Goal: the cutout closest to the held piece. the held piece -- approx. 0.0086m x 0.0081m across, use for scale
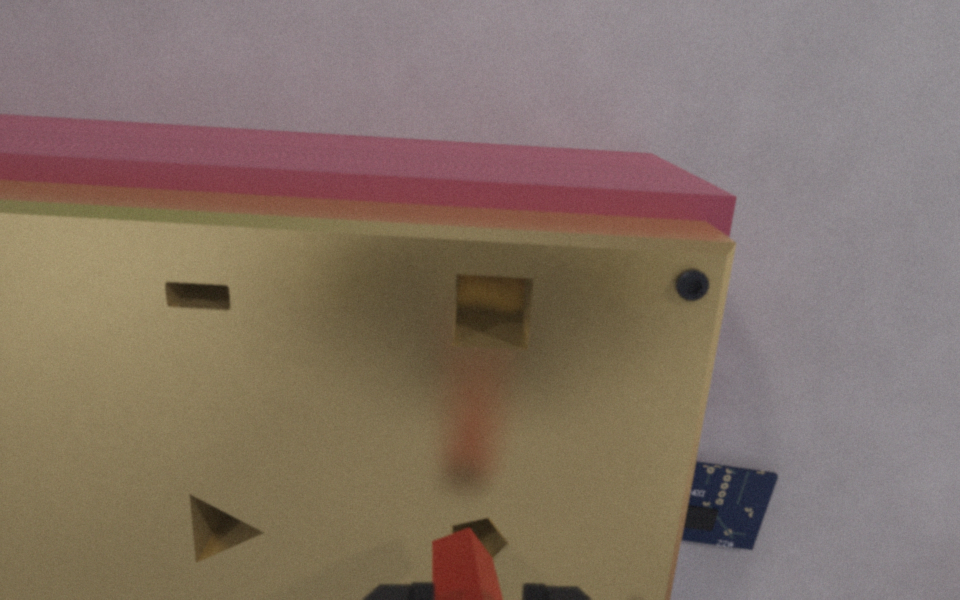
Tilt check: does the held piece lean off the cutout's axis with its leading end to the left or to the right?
Left

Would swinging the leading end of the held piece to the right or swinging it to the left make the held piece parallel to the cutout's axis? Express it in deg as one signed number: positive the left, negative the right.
-5

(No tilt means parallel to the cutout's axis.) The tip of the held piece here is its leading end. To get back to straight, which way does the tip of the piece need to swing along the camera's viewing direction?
Toward the camera

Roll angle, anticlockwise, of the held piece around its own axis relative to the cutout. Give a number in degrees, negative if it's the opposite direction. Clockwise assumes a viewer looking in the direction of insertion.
3

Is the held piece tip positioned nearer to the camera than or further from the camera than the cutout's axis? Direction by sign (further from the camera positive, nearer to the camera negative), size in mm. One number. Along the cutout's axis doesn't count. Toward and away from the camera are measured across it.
-4.9

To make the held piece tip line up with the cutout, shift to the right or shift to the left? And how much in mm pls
Right, 2.4 mm

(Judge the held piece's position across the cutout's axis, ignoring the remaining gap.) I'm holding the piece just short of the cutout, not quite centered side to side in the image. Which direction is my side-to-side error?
Leftward.

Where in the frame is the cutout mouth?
(476, 543)

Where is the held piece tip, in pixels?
(459, 558)

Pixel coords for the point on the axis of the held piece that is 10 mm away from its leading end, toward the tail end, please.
(463, 591)

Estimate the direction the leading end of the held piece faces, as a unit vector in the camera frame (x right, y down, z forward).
[-0.08, -0.02, 1.00]

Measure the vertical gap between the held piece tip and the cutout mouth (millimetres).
9.3 mm

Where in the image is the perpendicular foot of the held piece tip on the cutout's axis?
(476, 588)

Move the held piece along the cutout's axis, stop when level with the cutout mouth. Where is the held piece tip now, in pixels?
(461, 515)
